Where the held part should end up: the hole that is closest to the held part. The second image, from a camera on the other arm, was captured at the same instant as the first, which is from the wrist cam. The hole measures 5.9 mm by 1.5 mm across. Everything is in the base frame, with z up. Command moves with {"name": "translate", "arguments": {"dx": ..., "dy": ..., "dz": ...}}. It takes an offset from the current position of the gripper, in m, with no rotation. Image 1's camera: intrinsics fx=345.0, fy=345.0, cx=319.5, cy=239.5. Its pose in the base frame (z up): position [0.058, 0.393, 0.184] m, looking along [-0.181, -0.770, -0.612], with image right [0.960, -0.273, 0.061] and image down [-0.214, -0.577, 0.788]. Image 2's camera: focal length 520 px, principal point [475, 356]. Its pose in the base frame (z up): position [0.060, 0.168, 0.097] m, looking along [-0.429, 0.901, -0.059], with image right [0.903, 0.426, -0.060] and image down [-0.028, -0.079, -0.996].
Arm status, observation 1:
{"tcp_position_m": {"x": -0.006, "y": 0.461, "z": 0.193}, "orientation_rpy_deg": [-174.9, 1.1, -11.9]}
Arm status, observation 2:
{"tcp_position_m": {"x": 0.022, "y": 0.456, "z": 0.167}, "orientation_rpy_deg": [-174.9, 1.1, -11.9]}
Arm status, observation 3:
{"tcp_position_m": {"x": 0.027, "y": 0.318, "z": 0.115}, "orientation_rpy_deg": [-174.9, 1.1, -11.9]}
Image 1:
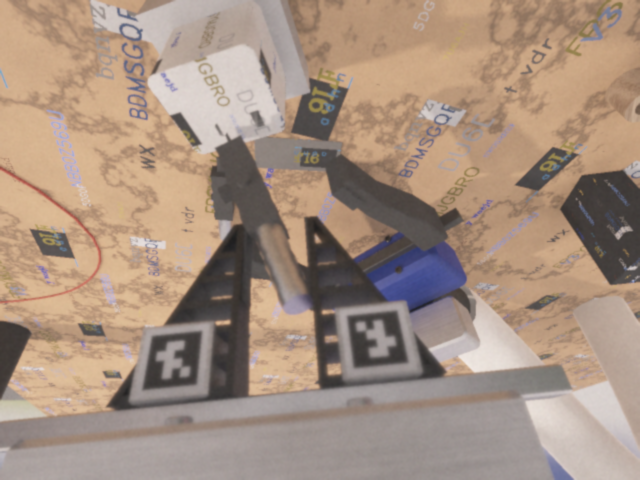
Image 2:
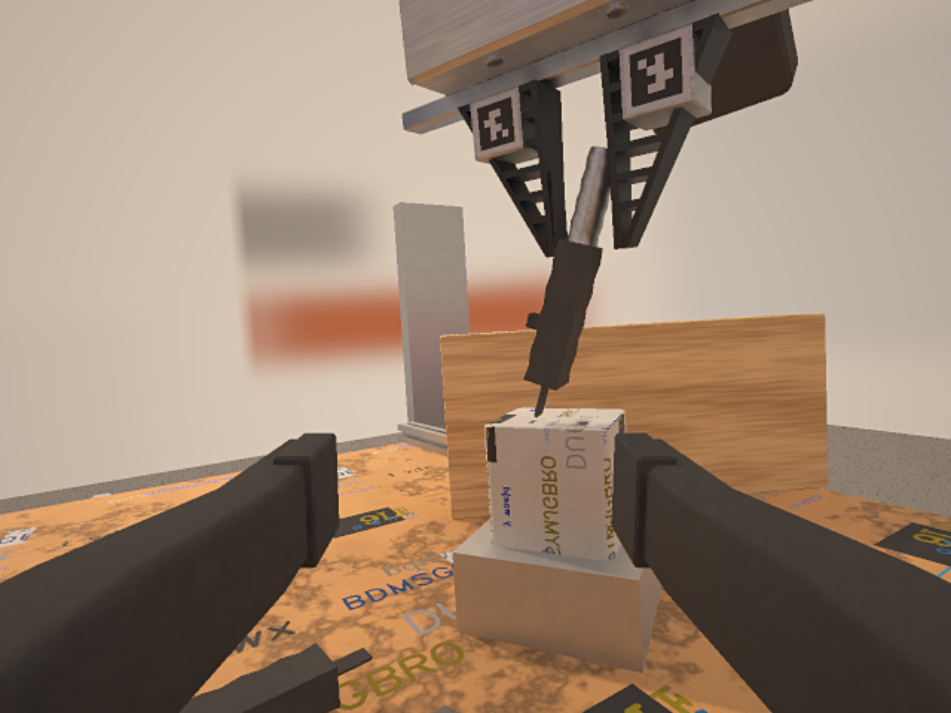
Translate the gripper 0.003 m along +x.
{"name": "translate", "arguments": {"dx": 0.003, "dy": 0.000, "dz": 0.000}}

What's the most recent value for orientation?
[-174.9, 1.1, -11.9]

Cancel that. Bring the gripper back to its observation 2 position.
{"name": "translate", "arguments": {"dx": -0.005, "dy": 0.138, "dz": 0.052}}
